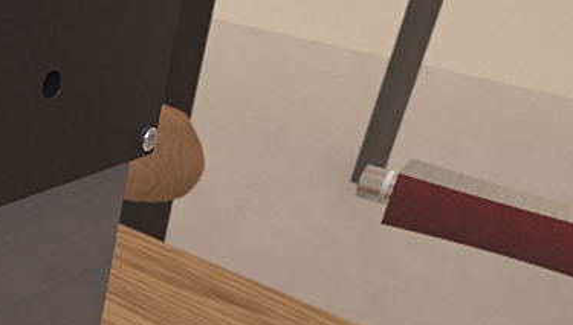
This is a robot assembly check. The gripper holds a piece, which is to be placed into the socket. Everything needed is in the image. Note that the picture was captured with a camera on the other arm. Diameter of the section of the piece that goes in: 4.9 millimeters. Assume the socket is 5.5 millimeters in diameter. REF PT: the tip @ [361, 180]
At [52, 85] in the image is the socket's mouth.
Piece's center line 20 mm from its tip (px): [517, 224]
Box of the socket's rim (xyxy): [43, 70, 61, 99]
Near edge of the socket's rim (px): [44, 82]
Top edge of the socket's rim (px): [56, 71]
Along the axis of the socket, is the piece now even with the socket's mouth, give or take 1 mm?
No
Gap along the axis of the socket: 61.4 mm
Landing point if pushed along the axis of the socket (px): [42, 77]
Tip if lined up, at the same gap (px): [366, 187]
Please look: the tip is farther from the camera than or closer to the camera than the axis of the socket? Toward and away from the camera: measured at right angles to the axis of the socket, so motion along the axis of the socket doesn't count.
Closer
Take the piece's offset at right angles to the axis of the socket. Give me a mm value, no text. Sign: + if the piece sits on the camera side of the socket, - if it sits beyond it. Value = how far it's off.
3.6
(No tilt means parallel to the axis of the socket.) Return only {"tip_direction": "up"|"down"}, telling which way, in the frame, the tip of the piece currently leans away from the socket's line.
{"tip_direction": "down"}
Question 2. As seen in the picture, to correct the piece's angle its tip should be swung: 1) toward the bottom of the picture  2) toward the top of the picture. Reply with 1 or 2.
2
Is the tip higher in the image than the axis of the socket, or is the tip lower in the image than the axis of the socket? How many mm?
Higher, 0.7 mm
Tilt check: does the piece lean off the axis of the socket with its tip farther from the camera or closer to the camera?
Closer
